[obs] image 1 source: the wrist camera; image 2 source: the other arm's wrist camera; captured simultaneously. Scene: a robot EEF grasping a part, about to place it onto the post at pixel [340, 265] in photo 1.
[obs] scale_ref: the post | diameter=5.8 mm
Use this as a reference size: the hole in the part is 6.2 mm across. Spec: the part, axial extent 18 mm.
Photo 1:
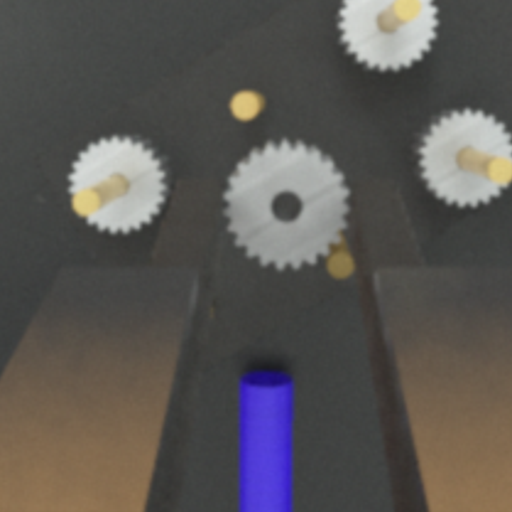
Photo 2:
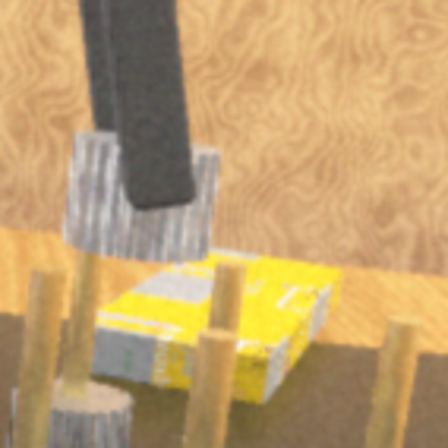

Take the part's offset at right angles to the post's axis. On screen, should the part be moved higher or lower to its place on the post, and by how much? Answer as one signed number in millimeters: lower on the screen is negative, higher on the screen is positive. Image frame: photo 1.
-15.6 mm
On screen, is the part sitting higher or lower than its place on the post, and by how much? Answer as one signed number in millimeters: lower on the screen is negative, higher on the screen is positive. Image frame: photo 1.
+15.6 mm
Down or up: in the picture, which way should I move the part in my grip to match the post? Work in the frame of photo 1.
down
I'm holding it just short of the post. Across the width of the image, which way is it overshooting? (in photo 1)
To the left.
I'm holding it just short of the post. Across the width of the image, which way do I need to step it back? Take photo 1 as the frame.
To the right.
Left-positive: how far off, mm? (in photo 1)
11.9 mm
